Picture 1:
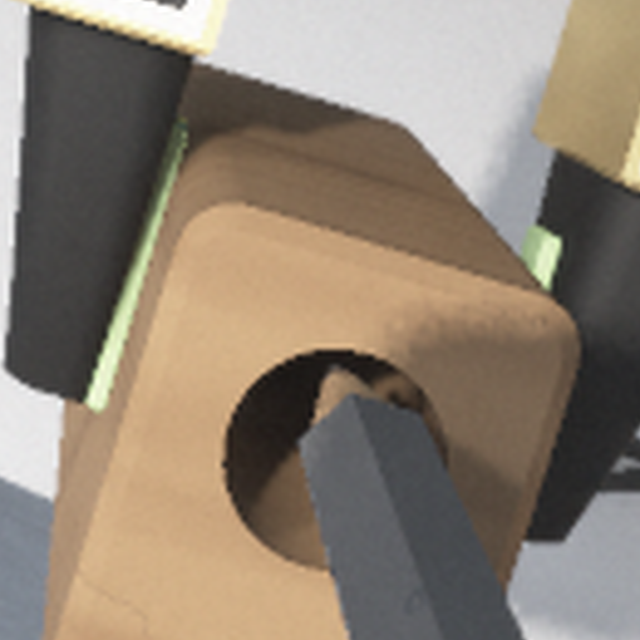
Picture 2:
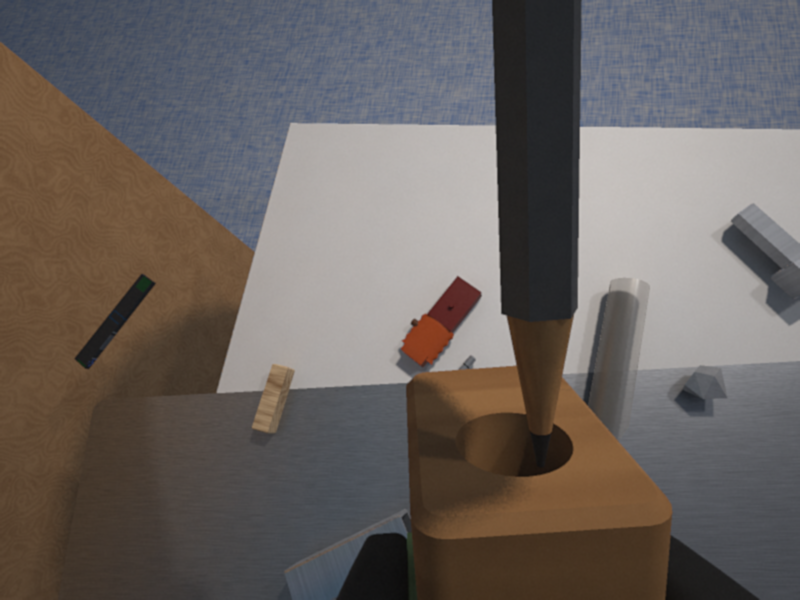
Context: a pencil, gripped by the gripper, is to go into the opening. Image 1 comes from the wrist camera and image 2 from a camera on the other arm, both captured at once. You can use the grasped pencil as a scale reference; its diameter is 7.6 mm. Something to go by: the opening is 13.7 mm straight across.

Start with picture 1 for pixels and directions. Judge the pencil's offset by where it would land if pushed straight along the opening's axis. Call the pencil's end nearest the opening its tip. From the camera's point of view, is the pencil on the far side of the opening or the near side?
The near side
